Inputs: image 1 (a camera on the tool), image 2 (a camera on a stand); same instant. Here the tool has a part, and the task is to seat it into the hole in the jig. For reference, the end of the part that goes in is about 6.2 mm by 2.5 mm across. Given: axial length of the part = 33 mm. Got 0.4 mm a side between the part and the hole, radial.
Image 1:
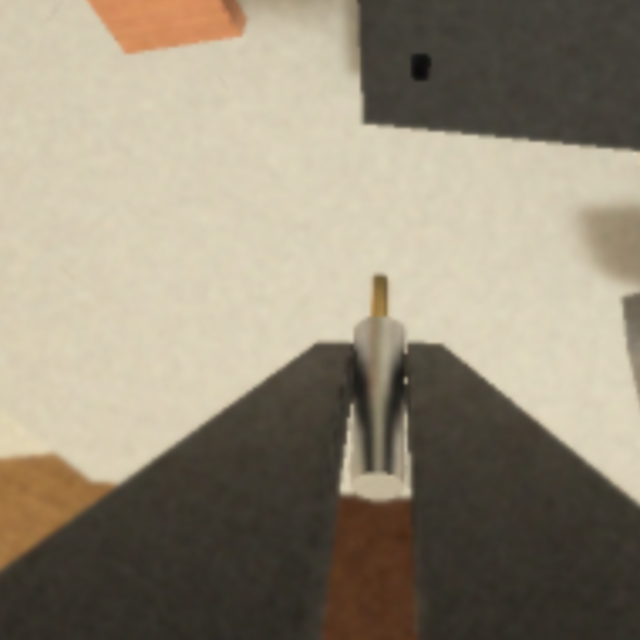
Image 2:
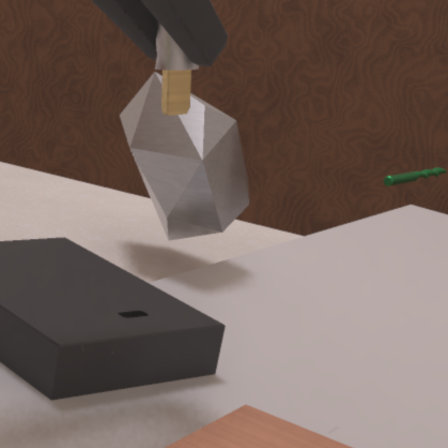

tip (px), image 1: (380, 283)
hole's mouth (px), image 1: (420, 67)
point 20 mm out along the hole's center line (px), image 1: (406, 156)
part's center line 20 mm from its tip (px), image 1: (378, 399)
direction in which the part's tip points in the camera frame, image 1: [0.05, -0.78, 0.63]
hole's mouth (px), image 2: (133, 314)
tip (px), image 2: (175, 114)
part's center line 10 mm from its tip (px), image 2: (177, 63)
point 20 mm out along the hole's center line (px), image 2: (148, 226)
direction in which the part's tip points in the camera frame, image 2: [0.00, 0.94, 0.34]
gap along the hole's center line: 44.0 mm
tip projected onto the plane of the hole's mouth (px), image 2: (140, 315)
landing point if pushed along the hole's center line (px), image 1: (415, 71)
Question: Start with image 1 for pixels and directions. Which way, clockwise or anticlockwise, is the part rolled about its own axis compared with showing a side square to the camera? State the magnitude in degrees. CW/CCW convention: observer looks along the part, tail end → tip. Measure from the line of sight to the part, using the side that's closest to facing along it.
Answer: Can't tell exactly from this view: probably between 27 deg clockwise and 7 deg anticlockwise. A closer look or another angle would help.
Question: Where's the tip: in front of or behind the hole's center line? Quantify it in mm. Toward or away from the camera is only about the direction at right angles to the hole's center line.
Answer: 1.4 mm behind
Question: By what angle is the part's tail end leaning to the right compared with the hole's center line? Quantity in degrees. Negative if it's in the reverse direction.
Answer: 7
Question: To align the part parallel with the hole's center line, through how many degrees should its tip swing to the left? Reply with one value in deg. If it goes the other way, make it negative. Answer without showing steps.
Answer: -7
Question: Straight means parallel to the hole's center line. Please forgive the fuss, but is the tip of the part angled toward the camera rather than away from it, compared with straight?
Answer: No
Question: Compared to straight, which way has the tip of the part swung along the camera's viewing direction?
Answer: Away from the camera
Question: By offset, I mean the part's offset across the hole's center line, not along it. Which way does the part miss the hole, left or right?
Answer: left
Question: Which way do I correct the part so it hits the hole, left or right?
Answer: right
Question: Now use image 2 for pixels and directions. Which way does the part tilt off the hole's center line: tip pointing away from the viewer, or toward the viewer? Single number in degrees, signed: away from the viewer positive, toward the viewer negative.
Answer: -3
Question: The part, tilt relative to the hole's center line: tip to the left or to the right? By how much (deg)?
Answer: 8 deg right
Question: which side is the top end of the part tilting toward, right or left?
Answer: left
